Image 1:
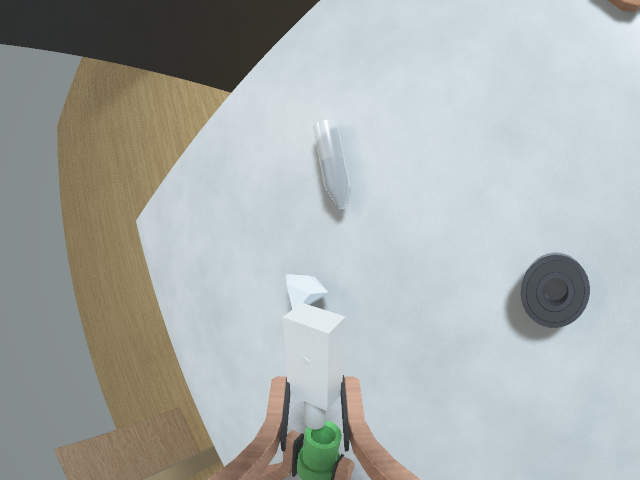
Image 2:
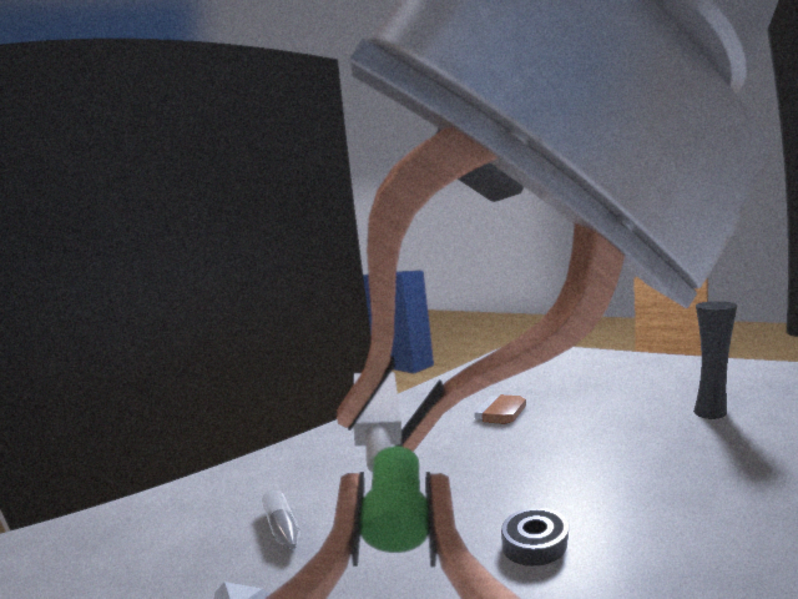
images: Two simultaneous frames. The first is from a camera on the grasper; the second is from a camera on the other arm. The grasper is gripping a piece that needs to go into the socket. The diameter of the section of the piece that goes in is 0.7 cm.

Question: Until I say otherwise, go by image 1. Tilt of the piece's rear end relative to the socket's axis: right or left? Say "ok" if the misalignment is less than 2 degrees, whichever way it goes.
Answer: left
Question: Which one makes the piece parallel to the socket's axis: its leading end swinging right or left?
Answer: left
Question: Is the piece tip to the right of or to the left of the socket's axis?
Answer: left
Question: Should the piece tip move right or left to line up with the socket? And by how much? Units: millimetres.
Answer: 3.2 mm right
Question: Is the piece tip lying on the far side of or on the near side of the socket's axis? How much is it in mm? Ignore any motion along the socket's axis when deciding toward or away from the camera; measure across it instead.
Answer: 3.6 mm to the far side
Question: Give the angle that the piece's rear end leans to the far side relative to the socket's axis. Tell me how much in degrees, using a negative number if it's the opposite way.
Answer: 1.8
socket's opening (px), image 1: (323, 434)
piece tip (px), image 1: (315, 421)
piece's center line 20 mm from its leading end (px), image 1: (314, 378)
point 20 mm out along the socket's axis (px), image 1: (330, 394)
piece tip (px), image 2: (379, 465)
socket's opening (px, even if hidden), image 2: (396, 463)
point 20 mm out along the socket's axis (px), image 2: (397, 419)
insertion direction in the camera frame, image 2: [-0.02, 0.34, -0.94]
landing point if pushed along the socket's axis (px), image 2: (379, 468)
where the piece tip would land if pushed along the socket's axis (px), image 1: (314, 424)
